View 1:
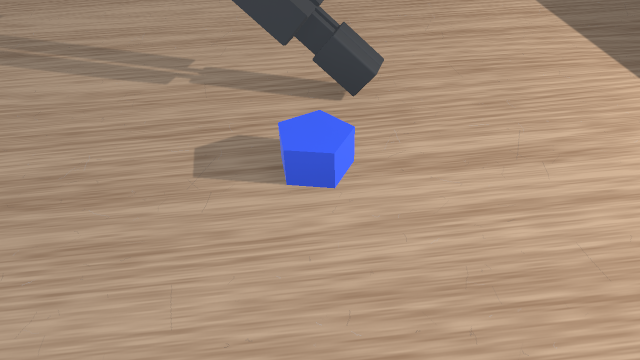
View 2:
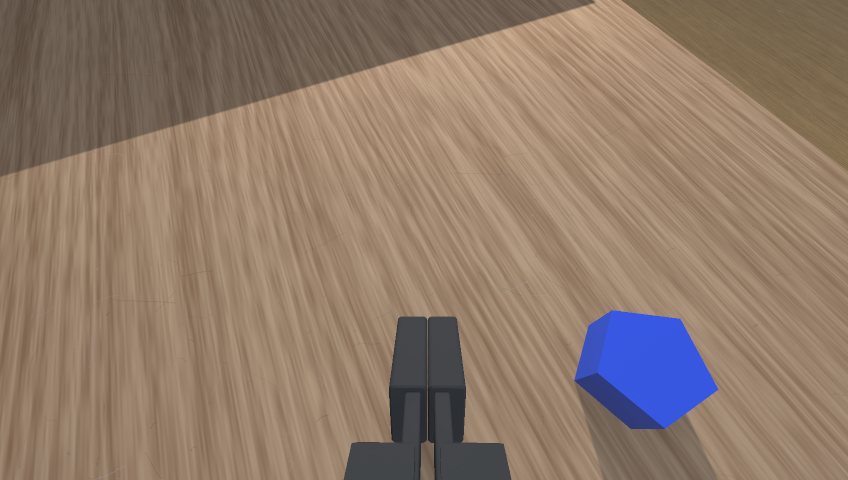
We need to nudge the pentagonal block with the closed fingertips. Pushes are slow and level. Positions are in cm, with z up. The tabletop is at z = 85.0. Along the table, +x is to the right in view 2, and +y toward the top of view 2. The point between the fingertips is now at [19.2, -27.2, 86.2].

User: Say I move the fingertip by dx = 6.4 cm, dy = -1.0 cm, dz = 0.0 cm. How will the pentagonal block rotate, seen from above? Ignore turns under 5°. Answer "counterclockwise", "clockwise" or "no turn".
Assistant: counterclockwise

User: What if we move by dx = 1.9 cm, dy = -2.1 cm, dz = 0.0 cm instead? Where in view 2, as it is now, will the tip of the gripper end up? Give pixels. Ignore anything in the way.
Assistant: [482, 401]
